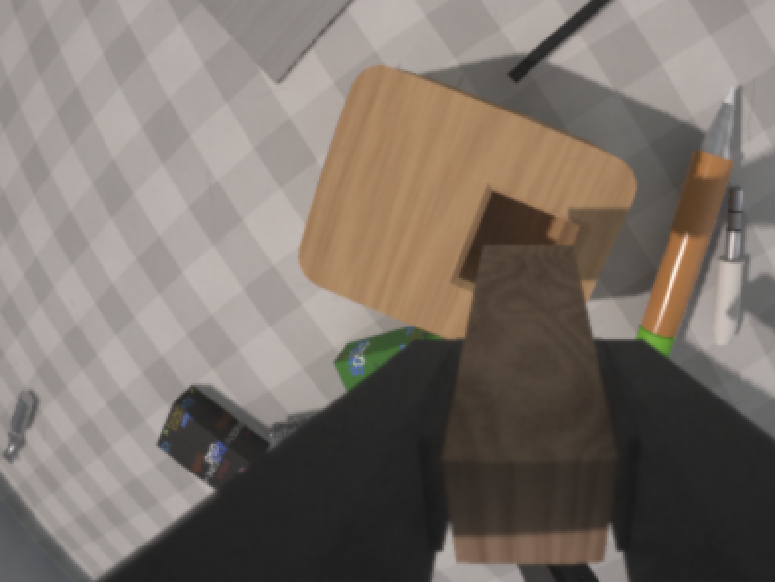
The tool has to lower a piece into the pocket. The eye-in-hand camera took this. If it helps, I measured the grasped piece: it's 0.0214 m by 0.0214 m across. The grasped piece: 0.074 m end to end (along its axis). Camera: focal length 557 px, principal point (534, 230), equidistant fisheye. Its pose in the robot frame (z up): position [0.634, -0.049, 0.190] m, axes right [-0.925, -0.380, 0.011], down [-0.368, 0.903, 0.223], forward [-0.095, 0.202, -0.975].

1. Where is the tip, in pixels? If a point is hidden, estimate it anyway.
(528, 285)
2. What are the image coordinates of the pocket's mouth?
(519, 254)
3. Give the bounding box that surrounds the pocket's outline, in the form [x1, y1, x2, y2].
[457, 191, 583, 313]
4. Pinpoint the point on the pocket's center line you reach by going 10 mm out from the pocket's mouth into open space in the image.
(519, 263)
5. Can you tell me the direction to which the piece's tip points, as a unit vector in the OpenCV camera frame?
[-0.01, -0.33, 0.94]
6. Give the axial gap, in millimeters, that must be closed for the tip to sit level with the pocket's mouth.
28.6 mm
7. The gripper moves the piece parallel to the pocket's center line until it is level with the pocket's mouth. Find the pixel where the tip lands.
(528, 254)
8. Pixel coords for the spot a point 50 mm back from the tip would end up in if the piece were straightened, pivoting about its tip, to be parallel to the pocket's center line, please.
(528, 382)
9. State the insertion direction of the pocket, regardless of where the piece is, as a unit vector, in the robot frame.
[0.00, 0.00, -1.00]
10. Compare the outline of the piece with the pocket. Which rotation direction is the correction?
Clockwise
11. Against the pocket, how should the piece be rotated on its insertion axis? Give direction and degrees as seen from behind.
Clockwise 22°
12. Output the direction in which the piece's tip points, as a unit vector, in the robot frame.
[0.04, -0.10, -0.99]
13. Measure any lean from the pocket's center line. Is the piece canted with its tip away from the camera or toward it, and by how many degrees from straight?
Tip toward the camera, 6°
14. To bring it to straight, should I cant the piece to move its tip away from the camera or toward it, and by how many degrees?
Tip away from the camera, 6°
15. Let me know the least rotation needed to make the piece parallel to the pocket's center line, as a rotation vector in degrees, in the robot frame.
[6, 3, 0]
